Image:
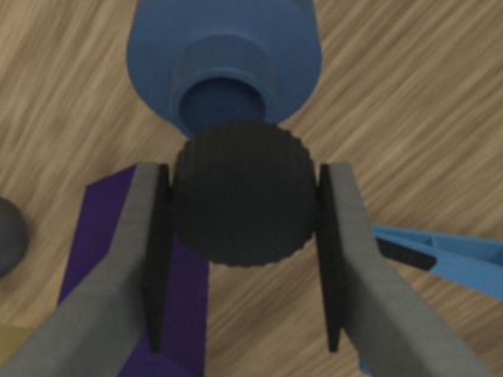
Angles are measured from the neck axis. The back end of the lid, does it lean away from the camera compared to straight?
No
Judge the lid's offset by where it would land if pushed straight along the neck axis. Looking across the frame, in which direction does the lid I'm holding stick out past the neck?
To the right.
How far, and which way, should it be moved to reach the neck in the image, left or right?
5.0 mm left
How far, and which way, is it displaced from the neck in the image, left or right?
5.0 mm right
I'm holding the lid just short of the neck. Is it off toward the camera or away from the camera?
It's off away from the camera.
